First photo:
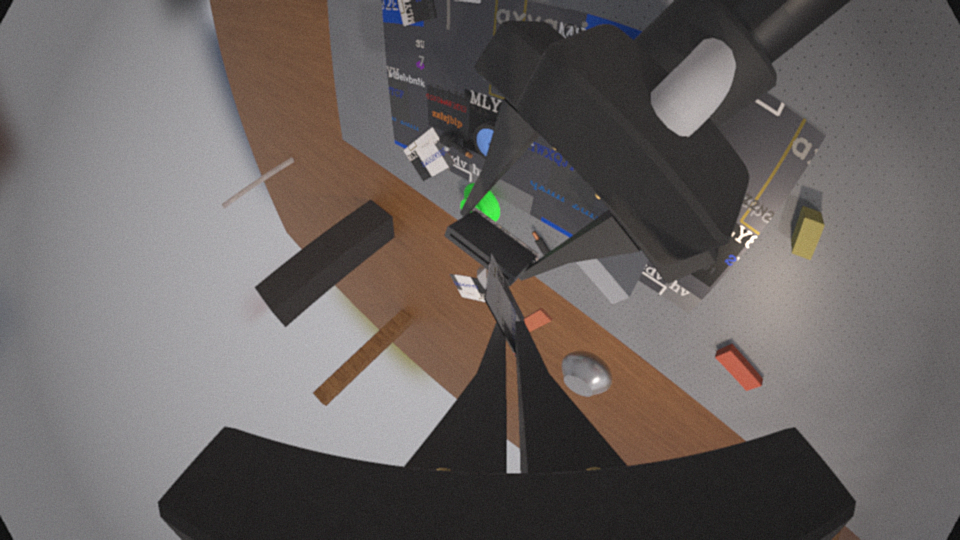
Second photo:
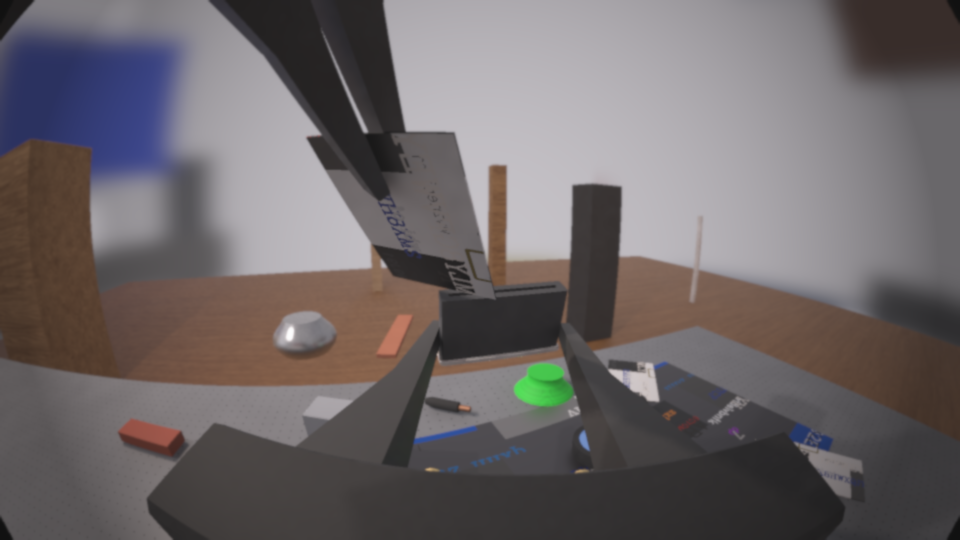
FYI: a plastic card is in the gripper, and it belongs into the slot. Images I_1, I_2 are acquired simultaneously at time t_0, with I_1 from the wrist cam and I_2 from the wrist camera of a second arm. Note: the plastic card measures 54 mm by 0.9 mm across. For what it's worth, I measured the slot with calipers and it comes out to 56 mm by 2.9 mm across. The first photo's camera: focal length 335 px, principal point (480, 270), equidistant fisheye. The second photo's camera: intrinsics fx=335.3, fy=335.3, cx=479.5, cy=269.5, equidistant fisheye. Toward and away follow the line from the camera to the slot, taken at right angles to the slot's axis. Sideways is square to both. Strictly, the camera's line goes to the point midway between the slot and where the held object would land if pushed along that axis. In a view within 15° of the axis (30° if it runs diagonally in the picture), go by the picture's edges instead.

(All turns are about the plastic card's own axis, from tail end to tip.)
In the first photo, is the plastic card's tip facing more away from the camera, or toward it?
away
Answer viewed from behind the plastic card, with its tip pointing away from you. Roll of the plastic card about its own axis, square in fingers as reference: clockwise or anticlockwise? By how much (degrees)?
anticlockwise, 26.4°
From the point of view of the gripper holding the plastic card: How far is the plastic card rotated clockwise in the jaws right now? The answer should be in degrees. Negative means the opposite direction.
-26.4
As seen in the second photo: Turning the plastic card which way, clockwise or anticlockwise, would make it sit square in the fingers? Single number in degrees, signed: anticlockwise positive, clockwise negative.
-26.4
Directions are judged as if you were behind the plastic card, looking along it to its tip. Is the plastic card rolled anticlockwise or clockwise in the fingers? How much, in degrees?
anticlockwise, 26.4°
